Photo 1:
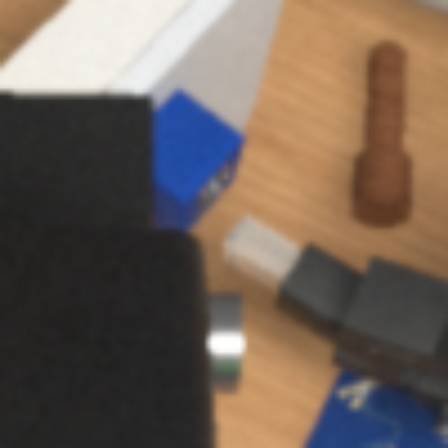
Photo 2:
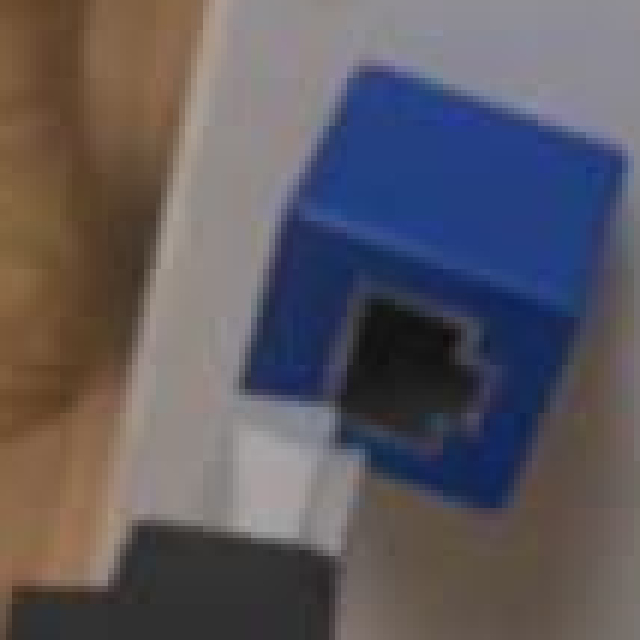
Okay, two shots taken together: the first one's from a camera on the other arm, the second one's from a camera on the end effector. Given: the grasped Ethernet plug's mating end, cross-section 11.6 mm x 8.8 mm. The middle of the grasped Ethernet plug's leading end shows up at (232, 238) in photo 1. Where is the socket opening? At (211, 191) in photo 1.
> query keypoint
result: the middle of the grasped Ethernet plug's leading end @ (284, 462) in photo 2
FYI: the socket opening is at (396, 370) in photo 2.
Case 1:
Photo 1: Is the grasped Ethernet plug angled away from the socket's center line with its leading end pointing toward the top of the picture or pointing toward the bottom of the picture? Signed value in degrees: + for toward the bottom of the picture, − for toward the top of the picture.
5

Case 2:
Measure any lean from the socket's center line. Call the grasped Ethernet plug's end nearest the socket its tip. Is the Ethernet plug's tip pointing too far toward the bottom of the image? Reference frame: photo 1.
Yes

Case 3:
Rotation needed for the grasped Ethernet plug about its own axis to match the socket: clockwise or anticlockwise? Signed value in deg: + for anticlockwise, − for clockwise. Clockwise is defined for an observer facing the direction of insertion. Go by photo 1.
-11
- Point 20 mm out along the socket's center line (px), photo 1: (285, 247)
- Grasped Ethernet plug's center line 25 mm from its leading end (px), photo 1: (332, 300)
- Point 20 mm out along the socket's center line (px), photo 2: (316, 577)
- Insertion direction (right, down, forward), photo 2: [0.30, -0.61, 0.73]
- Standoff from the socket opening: 9.7 mm
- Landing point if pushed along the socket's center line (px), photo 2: (324, 368)
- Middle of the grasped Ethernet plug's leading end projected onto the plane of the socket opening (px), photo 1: (195, 211)
